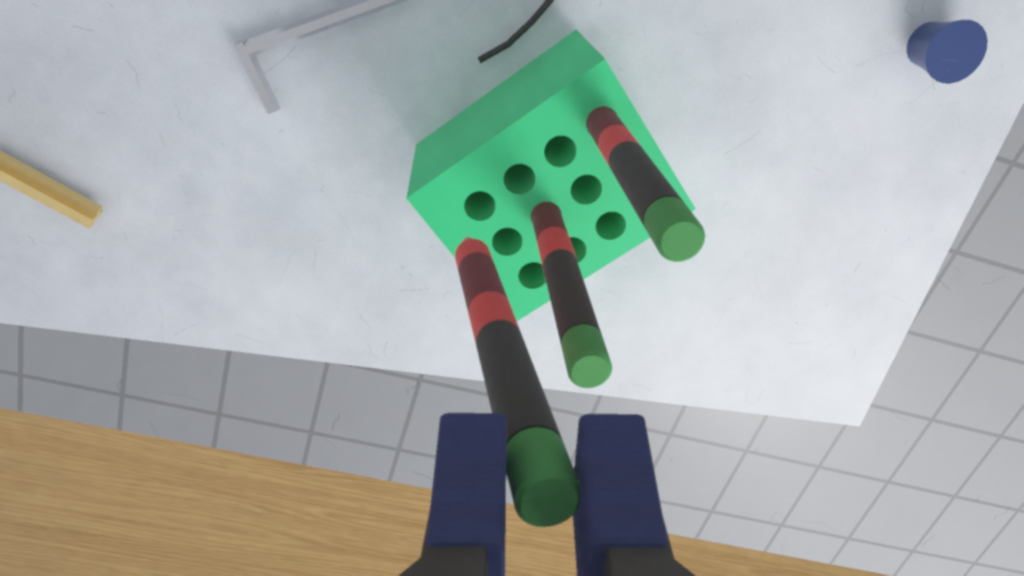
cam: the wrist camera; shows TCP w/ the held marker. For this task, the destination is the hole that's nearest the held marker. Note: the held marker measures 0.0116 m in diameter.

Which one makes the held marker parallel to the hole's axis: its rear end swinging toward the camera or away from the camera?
away
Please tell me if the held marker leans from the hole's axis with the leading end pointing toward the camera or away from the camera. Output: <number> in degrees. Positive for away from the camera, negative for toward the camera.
6
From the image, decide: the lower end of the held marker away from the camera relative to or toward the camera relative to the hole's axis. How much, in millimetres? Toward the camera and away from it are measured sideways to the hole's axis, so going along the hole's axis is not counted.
away, 3.4 mm
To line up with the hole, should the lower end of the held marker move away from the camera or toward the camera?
toward
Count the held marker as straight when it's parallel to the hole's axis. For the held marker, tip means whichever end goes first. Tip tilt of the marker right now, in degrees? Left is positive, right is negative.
+5°
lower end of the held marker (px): [466, 237]
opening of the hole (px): [479, 206]
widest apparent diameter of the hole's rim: 32 px
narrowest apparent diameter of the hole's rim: 30 px
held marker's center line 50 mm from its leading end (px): [482, 288]
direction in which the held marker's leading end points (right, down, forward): [-0.15, -0.37, 0.92]
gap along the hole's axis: 20.8 mm
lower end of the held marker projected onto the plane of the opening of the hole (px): [466, 215]
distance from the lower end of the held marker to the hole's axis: 6.2 mm
